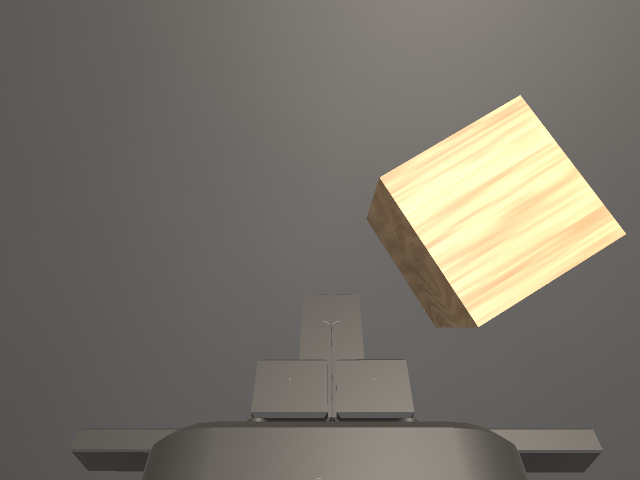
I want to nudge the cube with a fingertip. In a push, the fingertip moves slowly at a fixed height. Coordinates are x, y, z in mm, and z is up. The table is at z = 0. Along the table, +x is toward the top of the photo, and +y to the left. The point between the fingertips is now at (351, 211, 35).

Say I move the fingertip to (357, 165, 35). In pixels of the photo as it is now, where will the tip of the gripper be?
(466, 290)

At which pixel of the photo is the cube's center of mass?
(472, 225)

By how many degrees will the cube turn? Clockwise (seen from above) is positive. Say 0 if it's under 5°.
-24

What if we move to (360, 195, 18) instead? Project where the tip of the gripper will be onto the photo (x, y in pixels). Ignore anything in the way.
(371, 287)

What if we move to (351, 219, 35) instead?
(307, 310)

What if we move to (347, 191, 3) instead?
(380, 322)

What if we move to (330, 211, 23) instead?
(331, 370)
